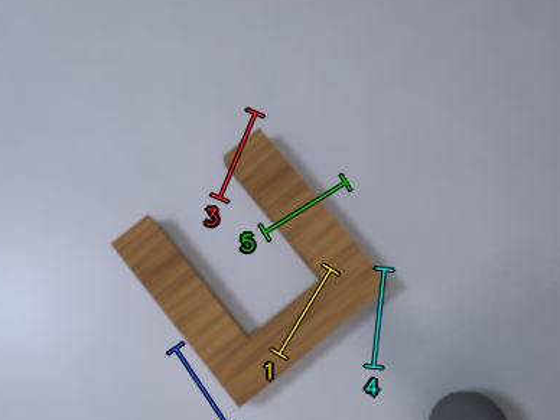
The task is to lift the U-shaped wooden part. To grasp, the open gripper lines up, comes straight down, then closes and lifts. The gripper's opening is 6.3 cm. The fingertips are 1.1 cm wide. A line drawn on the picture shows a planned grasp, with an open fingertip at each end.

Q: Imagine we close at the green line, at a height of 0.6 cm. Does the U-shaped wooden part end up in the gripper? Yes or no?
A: Yes
